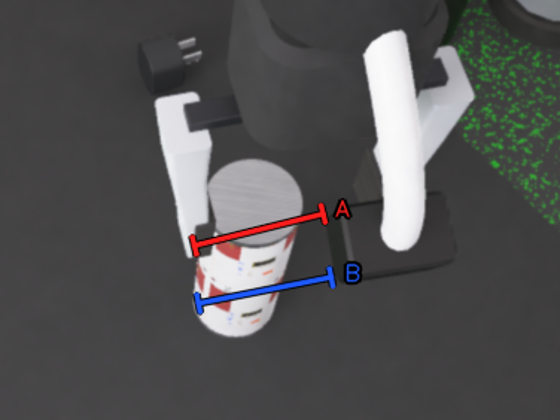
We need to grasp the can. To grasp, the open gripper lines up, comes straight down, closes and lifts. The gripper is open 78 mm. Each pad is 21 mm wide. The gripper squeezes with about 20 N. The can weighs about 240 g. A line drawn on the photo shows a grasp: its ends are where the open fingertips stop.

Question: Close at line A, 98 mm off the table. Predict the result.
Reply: It's held firmly, and lifts cleanly.
